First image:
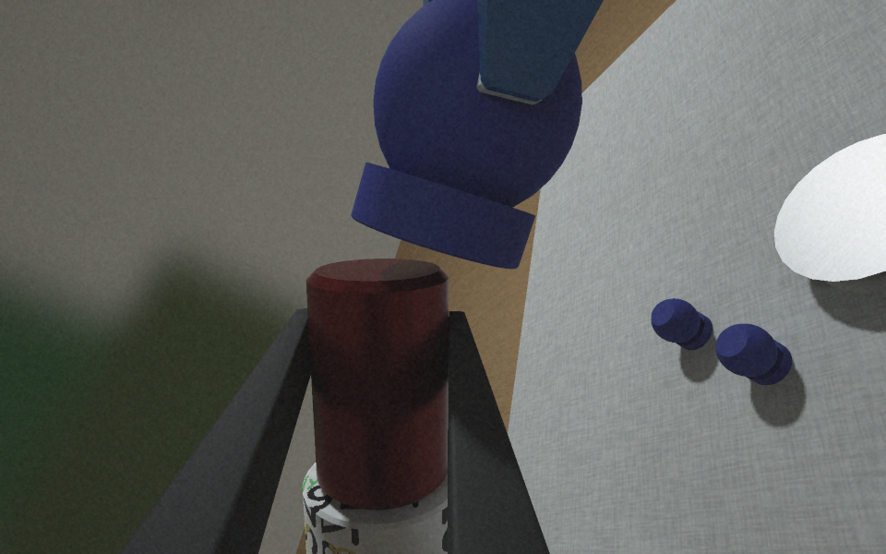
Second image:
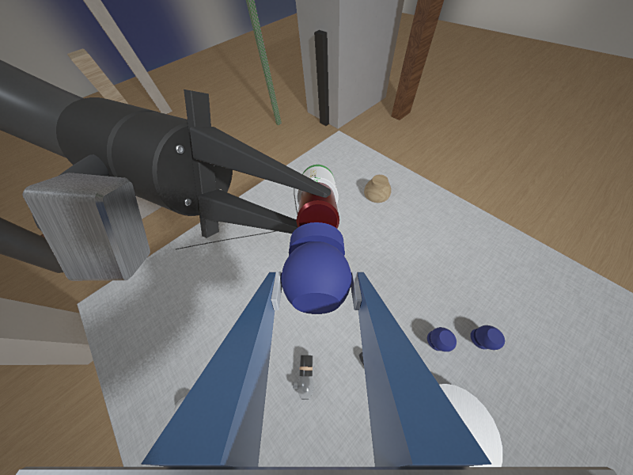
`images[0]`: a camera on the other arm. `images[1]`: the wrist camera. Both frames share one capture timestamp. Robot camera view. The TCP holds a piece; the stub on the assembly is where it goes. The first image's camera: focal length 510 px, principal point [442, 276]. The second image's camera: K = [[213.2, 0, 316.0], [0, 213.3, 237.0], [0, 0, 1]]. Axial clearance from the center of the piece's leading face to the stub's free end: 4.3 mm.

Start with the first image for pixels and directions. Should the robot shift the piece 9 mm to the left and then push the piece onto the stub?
Not yet. Swing the piece's back end 17 deg to the left, pivoting on its leading end. Then make that move, and slide it straight on.
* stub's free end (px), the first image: [378, 268]
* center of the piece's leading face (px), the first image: [435, 241]
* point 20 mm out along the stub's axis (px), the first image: [375, 143]
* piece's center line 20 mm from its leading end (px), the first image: [472, 122]
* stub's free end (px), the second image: [318, 222]
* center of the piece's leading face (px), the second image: [316, 241]
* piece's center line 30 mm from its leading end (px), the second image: [316, 292]
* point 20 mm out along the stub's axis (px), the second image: [318, 241]
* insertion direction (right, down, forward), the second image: [0.00, -0.50, 0.87]
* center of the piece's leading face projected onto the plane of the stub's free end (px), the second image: [316, 237]
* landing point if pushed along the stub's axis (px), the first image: [435, 267]
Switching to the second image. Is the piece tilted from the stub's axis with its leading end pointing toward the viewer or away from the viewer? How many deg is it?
toward, 17 deg
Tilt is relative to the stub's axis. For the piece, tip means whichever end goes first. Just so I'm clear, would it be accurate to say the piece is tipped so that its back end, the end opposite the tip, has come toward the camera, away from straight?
No
